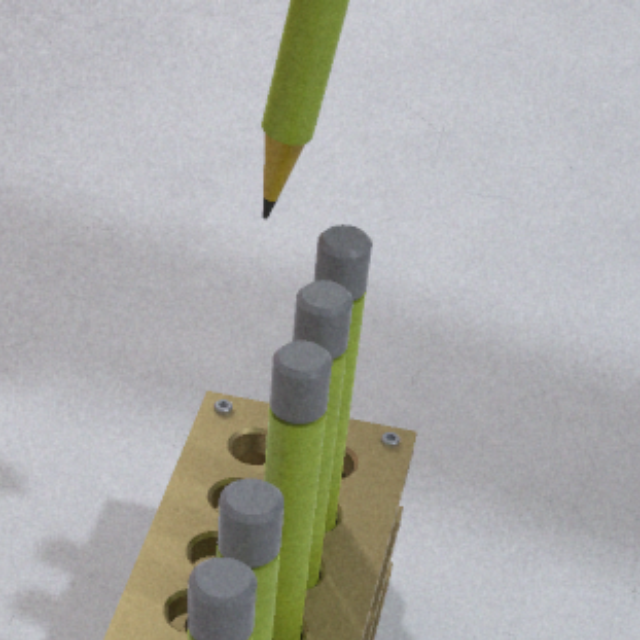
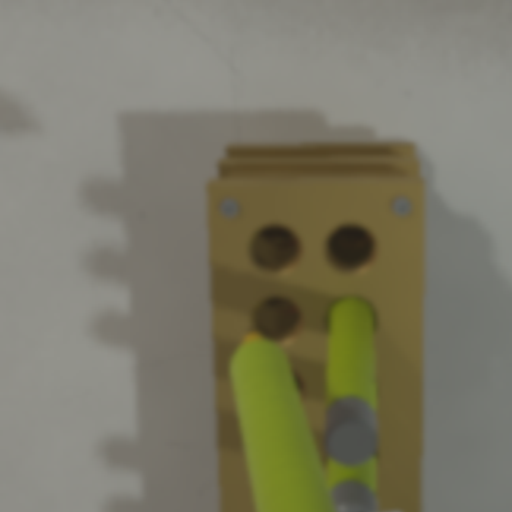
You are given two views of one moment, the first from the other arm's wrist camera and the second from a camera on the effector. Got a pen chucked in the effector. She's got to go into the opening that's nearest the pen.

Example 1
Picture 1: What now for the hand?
Swing the pen's back end 9 deg left, pivoting on its leading end. Move the pen 1.0 mm right and 0.6 mm to the near side. Then slide it straight in.
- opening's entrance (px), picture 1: (255,445)
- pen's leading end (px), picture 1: (265,218)
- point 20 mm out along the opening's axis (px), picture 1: (259,377)
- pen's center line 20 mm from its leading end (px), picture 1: (288,127)
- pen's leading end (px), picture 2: (250,331)
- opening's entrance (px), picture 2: (275,249)
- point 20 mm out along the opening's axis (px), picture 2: (269,274)
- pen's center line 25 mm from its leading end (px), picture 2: (262,378)
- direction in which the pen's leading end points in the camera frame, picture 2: [-0.14, -0.26, 0.95]
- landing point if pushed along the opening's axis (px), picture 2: (270,248)
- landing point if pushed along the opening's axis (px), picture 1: (250,443)
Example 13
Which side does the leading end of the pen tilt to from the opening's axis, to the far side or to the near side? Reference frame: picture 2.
far side
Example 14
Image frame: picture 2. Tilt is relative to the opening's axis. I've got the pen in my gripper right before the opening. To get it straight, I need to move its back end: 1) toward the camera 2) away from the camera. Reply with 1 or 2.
2
